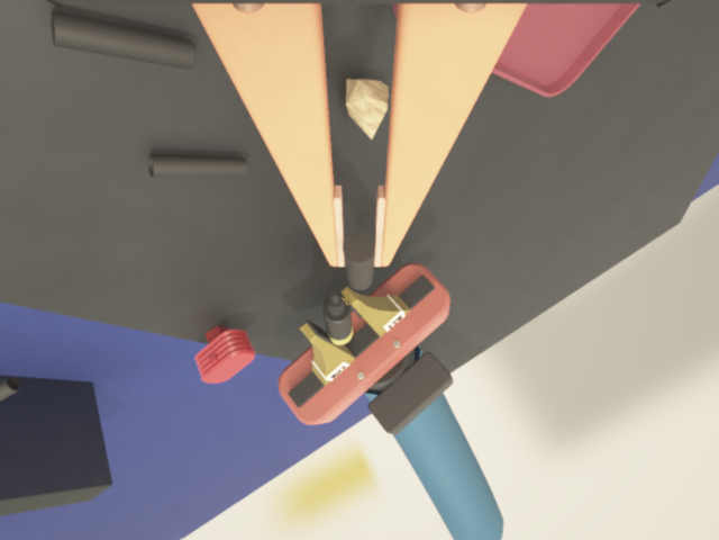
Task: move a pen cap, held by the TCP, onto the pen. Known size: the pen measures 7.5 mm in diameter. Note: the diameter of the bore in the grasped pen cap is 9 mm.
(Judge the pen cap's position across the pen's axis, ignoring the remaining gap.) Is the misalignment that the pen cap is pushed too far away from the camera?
Yes

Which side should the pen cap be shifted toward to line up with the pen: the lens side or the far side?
the lens side

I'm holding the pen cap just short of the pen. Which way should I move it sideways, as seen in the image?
Left.

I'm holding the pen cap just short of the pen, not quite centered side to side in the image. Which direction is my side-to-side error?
Rightward.

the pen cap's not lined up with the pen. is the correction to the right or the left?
to the left

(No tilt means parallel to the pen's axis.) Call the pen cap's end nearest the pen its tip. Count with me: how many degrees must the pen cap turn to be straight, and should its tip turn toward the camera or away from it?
11 degrees, toward the camera.

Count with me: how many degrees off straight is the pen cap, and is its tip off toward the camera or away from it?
11 degrees, away from the camera.

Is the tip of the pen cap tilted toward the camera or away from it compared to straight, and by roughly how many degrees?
Away from the camera, 11°
